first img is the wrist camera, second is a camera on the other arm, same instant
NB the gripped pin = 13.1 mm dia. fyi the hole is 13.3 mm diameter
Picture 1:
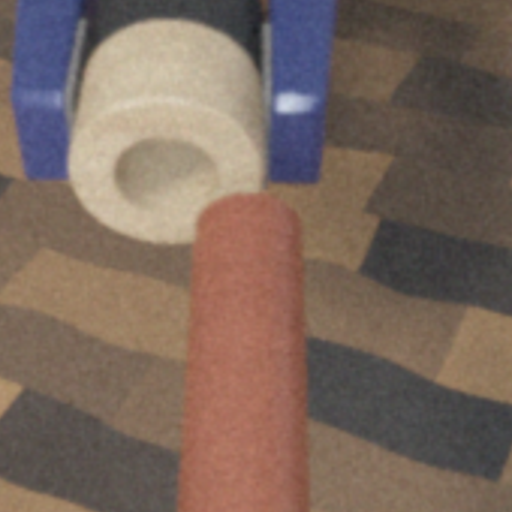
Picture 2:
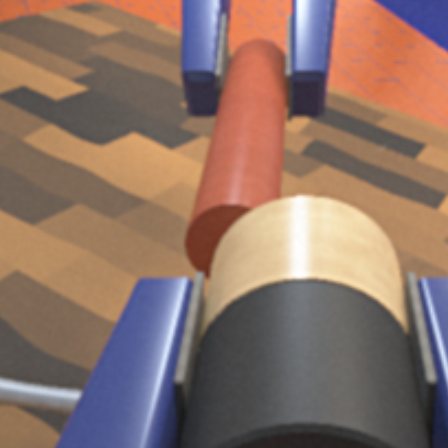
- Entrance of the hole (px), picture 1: (166, 177)
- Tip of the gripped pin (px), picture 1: (248, 230)
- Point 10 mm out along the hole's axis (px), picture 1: (161, 233)
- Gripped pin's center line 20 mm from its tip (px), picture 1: (246, 364)
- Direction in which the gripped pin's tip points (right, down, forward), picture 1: [0.00, -0.76, 0.65]
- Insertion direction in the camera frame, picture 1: [0.00, -0.73, 0.69]
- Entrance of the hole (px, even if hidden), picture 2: (305, 275)
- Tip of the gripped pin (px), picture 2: (231, 245)
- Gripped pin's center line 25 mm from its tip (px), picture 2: (244, 162)
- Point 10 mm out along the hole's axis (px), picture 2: (305, 230)
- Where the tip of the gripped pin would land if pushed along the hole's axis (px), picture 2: (225, 282)
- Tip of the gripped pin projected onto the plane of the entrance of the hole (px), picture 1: (249, 185)

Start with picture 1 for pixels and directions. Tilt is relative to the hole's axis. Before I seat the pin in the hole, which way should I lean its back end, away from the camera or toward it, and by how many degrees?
Toward the camera, by 2.6 degrees.

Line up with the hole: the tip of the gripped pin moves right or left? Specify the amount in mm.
10.4 mm left

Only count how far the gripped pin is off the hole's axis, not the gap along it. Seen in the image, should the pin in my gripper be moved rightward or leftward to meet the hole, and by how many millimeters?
Leftward, 10.4 mm

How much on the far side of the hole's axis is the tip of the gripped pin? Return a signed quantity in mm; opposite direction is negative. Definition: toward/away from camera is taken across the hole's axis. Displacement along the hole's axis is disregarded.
0.5

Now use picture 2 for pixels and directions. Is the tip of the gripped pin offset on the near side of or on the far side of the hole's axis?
Far side

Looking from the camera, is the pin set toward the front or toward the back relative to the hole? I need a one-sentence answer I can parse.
It is set toward the back.
